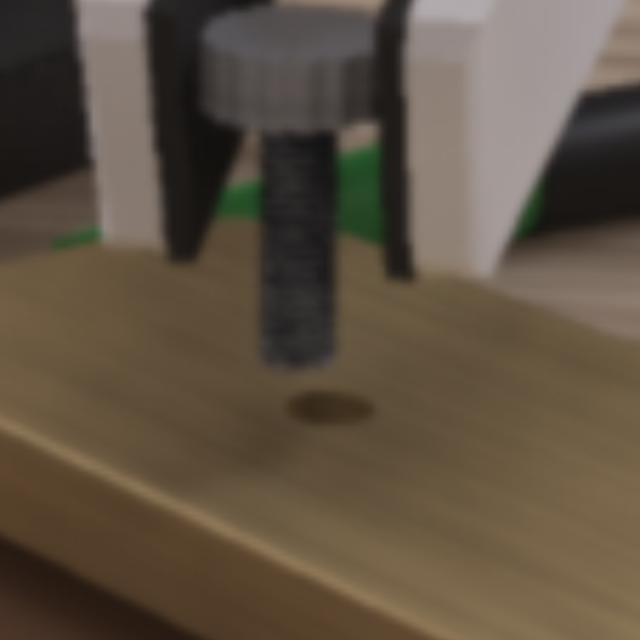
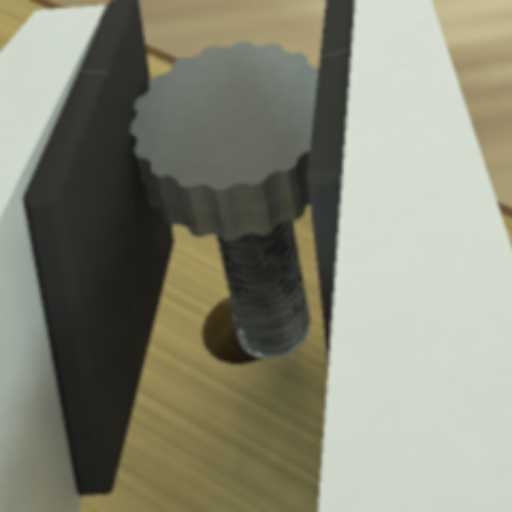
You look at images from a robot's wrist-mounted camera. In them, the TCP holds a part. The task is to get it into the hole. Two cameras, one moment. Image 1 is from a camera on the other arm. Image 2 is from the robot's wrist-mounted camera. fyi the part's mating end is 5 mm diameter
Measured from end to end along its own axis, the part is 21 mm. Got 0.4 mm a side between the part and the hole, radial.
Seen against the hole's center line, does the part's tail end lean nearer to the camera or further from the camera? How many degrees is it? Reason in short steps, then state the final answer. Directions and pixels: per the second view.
If it were straight, the part would be seen about 36° from end-on
It's seen about 37° from end-on
Its tail end leans 37 - 36 = 1° further from the camera, so its leading end points nearer to the camera
Answer: Further, 1°

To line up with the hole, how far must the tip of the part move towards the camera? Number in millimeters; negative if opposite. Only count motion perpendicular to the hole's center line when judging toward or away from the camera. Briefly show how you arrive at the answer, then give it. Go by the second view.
The second view: leading end at (274, 328), hole at (244, 327)
The first view: leading end at (296, 359), hole at (328, 407)
Let g be the gap along the axis, d the offset away from the second view's camera, and s the offset to the right in the second view
s ≈ 1.9 mm
In the second view it looks -0.7 mm out along the axis: 0.59 g + 0.8 d - 0.01 s = -0.7
In the first view it looks 2.9 mm out along the axis: 0.93 g - 0.36 d - 0.01 s = 2.9
Solving: g = 2.2 mm, d = -2.5 mm
Answer: -2.5

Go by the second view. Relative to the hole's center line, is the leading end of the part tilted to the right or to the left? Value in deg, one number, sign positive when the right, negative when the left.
-1
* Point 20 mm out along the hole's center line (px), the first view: (340, 88)
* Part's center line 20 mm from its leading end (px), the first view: (300, 41)
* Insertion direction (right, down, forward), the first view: [-0.01, 0.89, 0.46]
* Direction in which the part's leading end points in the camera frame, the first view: [0.02, 0.88, 0.48]
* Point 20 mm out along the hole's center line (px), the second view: (194, 130)
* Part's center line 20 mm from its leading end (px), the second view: (233, 118)
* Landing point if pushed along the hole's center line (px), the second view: (279, 348)
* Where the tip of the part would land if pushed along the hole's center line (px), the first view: (295, 392)
